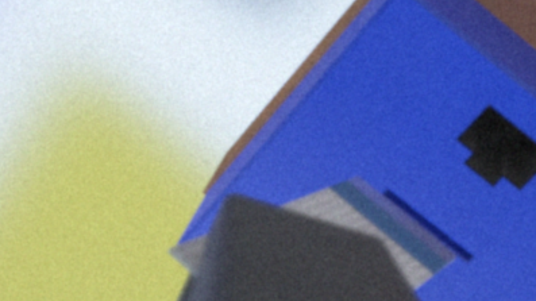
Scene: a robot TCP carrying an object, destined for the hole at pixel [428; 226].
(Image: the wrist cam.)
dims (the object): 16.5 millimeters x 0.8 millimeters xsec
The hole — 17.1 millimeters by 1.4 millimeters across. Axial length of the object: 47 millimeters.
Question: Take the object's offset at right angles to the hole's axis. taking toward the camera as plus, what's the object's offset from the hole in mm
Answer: +12.9 mm
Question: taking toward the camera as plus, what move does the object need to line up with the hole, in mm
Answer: -12.9 mm
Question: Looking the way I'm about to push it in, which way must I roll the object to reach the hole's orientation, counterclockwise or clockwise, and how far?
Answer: Clockwise, 7°.
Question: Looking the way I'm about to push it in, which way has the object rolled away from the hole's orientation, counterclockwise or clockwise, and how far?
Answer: Counterclockwise, 7°.
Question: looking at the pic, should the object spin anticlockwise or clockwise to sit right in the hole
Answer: clockwise
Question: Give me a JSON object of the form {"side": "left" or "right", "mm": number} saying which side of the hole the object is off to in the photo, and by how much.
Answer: {"side": "left", "mm": 3.4}
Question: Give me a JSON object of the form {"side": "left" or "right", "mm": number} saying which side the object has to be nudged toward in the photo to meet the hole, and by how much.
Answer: {"side": "right", "mm": 3.4}
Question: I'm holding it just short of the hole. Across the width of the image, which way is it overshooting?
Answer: To the left.
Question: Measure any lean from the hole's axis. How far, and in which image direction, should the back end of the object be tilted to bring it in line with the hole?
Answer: 16° to the right
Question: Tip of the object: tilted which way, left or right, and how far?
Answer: 16° to the right
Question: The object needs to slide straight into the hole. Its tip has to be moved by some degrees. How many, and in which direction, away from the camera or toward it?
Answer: 14 degrees, toward the camera.
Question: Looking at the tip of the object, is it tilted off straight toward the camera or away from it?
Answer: Away
